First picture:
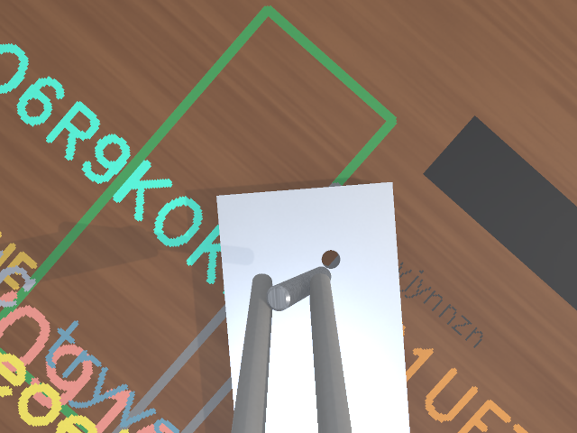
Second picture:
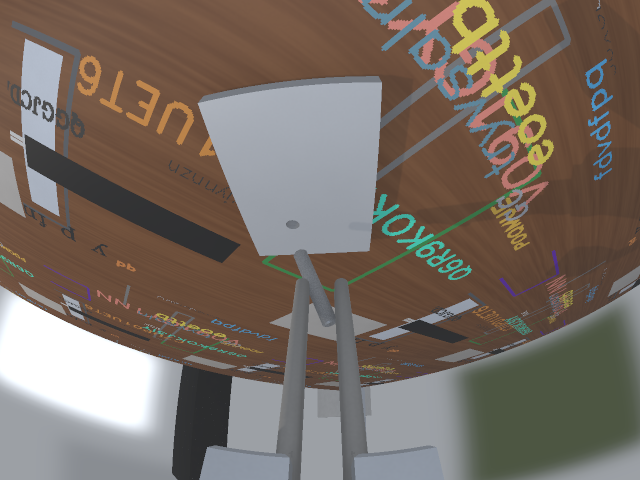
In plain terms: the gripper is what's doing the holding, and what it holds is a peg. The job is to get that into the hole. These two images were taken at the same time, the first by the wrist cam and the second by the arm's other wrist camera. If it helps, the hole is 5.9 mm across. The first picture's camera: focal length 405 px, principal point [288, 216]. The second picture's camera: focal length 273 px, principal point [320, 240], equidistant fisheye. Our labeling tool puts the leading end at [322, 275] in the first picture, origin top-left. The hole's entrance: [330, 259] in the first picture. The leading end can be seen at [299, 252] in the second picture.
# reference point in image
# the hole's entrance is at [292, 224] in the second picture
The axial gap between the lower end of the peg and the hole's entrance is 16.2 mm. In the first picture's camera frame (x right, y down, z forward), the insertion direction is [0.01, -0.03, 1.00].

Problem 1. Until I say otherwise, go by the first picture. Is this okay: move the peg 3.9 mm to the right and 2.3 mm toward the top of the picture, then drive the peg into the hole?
No. Swing the peg's back end 21.7 degrees to the right, pivoting on its leading end. Then make that move, and guide it straight in.
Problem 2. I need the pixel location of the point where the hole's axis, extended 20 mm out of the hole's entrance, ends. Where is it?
[338, 269]
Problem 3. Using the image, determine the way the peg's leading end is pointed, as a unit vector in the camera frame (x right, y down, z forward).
[0.38, -0.01, 0.93]
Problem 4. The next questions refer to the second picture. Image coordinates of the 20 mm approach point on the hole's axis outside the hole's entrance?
[289, 264]
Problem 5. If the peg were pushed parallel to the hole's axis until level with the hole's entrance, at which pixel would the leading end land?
[301, 221]
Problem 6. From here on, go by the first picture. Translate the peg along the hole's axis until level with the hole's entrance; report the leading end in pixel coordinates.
[318, 266]
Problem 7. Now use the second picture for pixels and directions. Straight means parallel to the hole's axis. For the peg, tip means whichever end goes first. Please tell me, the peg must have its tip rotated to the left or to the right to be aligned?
To the right.
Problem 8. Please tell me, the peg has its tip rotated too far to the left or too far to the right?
Too far to the left.
